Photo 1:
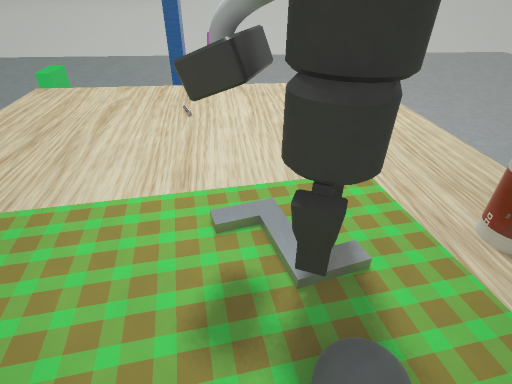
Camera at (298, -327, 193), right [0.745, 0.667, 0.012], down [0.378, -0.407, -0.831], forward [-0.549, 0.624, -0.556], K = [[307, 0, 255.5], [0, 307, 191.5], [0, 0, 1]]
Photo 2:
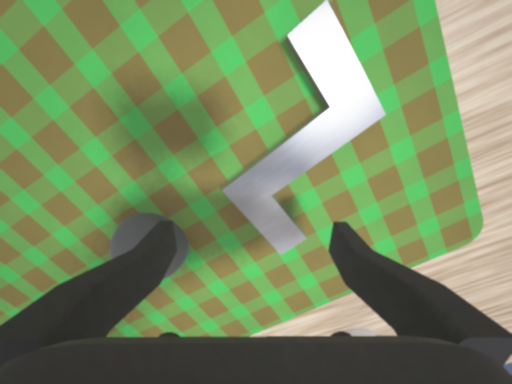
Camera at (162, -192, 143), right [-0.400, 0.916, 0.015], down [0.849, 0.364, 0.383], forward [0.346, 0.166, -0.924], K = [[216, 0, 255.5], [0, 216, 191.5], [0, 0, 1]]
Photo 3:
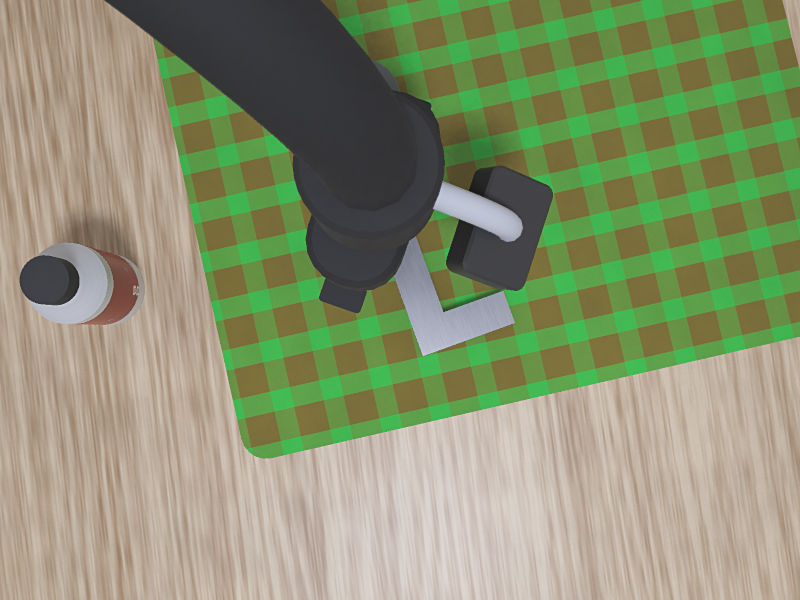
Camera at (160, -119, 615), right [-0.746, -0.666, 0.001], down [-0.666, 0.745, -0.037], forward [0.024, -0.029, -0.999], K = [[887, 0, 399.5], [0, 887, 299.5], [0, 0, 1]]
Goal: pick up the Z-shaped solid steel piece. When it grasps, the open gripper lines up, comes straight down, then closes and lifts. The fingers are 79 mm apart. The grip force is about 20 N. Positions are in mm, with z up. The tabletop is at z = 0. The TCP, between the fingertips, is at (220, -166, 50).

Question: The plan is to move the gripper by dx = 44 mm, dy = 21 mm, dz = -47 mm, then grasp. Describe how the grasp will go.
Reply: A finger catches its edge, and pushes it aside.

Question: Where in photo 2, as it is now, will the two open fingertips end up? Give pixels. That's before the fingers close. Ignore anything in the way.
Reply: (205, 254) and (304, 254)

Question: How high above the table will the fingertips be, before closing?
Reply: 2 mm

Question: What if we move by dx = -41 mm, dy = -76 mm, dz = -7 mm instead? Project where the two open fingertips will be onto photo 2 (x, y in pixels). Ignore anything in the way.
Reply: (28, 88) and (221, 91)

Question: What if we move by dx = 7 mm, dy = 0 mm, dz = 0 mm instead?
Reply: (171, 246) and (323, 247)
